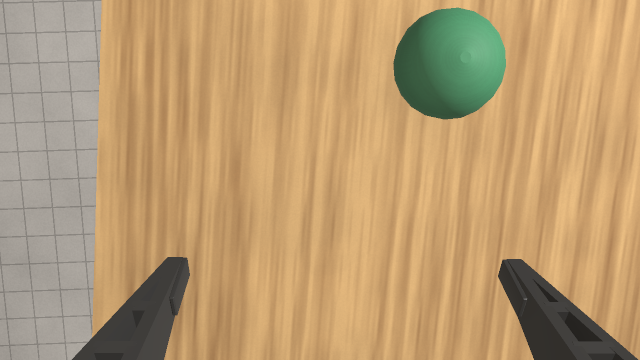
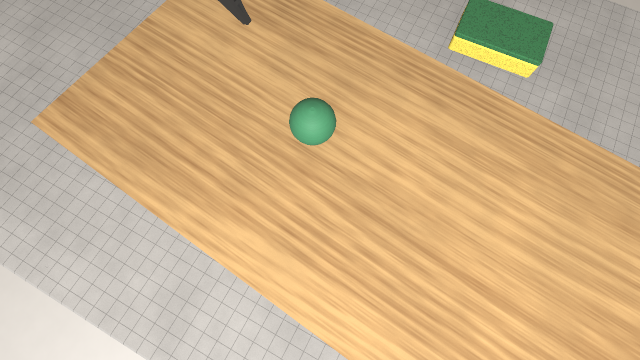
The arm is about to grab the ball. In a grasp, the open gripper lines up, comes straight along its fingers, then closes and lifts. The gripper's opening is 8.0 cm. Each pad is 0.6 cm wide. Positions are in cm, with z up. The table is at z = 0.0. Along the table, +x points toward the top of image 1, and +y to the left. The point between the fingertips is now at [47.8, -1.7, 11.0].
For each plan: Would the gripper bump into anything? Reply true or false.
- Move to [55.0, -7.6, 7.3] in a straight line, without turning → false
